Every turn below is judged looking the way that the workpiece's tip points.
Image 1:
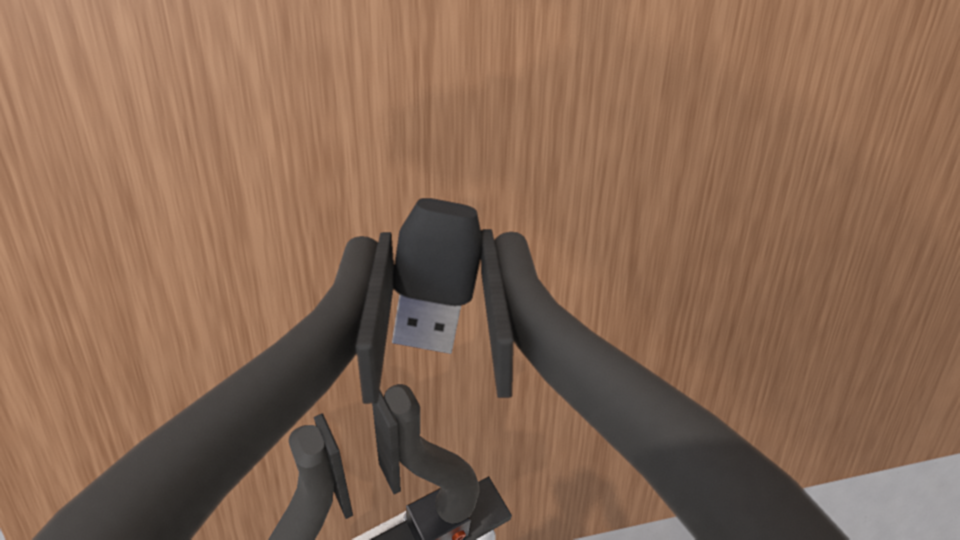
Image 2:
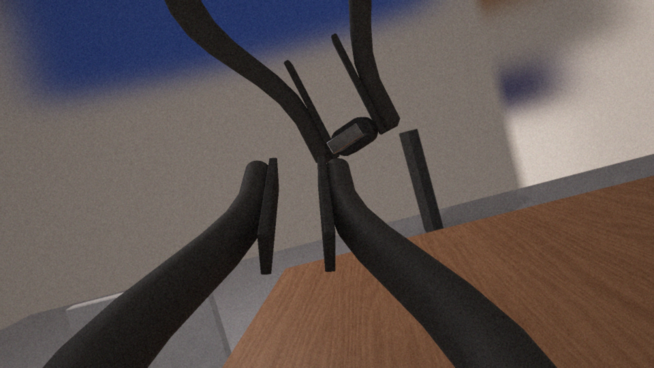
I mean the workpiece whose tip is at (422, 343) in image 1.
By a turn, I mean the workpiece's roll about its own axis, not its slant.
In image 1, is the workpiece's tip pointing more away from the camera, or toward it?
Away

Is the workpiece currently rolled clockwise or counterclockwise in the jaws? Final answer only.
Clockwise
